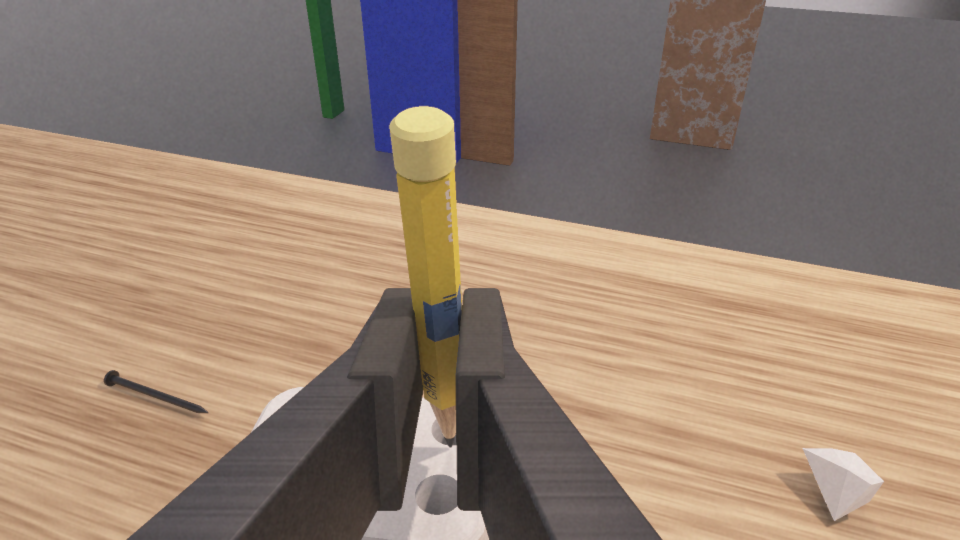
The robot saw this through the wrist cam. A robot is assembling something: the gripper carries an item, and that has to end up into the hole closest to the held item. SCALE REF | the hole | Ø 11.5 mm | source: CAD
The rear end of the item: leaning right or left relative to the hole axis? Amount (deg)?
Left, 1°
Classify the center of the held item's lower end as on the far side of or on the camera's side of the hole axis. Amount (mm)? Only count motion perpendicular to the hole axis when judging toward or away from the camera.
Camera's side, 6.8 mm
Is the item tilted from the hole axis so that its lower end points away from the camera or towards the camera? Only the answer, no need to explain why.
Away
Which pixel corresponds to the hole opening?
(452, 428)
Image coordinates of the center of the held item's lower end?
(450, 445)
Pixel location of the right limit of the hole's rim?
(474, 427)
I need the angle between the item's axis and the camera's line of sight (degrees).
33°
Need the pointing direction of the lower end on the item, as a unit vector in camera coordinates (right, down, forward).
[0.01, 0.75, 0.66]
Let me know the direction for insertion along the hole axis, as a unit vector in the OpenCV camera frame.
[0.00, 0.82, 0.57]
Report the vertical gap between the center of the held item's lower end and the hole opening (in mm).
1.2 mm
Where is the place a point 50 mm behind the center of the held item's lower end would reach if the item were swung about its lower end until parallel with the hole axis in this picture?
(443, 290)
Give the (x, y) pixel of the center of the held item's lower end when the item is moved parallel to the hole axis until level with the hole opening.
(450, 449)
